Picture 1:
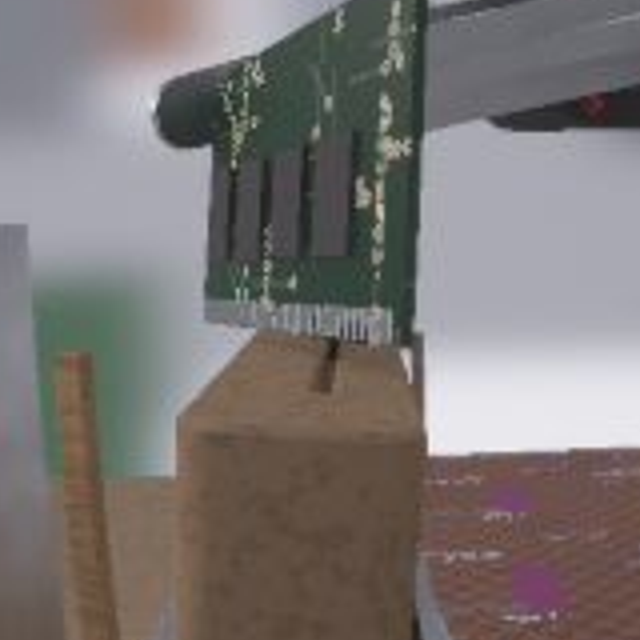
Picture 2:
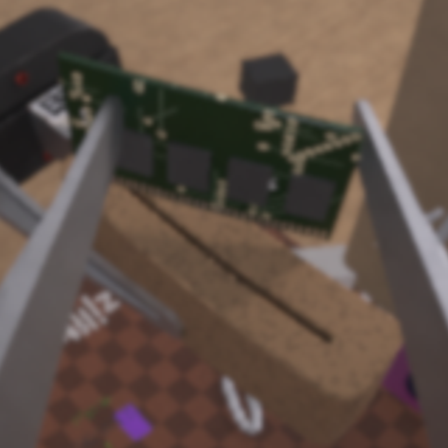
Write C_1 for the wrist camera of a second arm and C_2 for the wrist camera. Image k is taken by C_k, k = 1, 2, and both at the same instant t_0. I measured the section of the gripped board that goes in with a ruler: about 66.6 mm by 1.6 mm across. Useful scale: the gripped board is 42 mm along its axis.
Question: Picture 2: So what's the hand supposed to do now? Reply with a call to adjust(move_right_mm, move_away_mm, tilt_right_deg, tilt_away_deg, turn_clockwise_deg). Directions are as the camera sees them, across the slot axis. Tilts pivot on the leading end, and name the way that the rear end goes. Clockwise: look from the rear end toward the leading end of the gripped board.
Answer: adjust(4.3, -13.4, -3, 3, 27)

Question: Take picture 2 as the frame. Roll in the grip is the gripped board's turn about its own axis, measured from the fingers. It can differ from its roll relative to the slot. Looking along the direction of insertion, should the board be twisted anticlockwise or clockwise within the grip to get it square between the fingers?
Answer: anticlockwise

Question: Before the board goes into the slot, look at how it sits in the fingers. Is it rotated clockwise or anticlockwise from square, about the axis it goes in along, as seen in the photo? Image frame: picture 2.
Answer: It's rotated clockwise from square.
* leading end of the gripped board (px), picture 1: (283, 332)
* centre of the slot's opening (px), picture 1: (330, 352)
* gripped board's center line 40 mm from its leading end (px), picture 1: (298, 46)
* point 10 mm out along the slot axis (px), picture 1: (333, 285)
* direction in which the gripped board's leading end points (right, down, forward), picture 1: [-0.05, 1.00, 0.02]
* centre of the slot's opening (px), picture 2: (219, 259)
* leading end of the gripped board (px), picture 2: (199, 206)
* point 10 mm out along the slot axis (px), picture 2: (219, 237)
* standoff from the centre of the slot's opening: 0.004 m
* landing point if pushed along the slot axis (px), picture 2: (200, 216)
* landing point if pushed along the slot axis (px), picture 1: (281, 362)
